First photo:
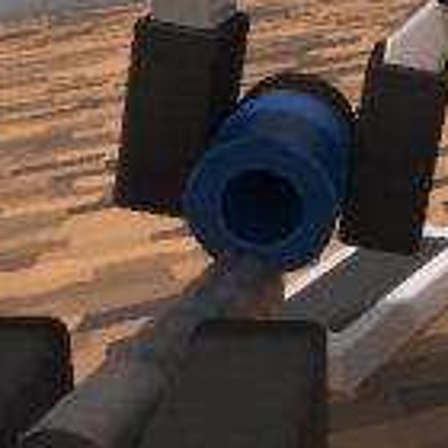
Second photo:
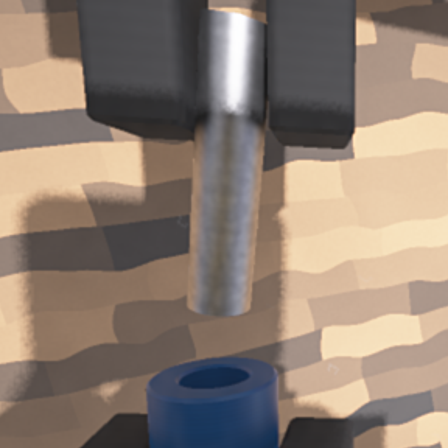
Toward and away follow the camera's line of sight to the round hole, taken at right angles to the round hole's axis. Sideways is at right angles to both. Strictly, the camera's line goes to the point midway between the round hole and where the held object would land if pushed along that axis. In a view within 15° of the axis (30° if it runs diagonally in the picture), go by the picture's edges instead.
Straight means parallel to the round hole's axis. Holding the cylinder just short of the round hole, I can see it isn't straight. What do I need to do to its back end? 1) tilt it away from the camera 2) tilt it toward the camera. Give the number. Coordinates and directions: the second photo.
1
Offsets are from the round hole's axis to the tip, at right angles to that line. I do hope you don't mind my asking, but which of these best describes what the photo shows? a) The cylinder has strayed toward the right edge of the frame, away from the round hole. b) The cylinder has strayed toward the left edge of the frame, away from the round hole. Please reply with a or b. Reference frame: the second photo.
a
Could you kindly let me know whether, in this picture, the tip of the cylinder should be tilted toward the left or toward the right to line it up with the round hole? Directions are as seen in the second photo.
The tip should be tilted toward the right.
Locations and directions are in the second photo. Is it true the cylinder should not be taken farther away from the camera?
Yes
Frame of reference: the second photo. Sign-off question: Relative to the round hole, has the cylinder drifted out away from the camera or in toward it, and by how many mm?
Out away from the camera, 4.0 mm
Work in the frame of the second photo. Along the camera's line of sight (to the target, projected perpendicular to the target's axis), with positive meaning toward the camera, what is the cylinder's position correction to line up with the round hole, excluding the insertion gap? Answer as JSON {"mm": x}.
{"mm": 4.0}
